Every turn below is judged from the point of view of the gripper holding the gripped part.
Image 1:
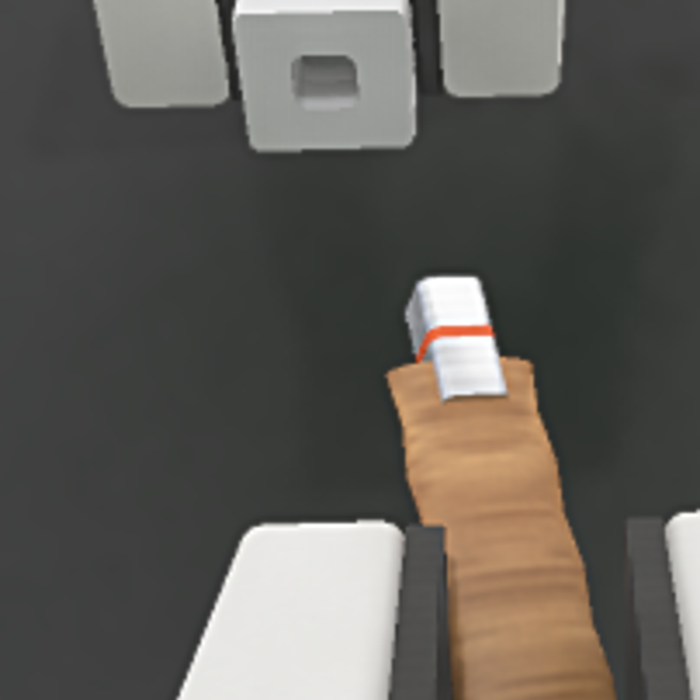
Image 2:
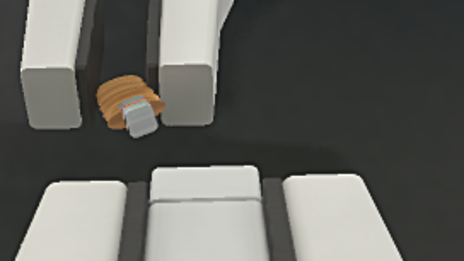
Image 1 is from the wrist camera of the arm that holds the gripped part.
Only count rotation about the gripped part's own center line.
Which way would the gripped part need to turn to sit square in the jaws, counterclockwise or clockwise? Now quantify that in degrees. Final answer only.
17° counterclockwise
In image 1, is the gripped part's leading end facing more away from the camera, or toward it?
Away
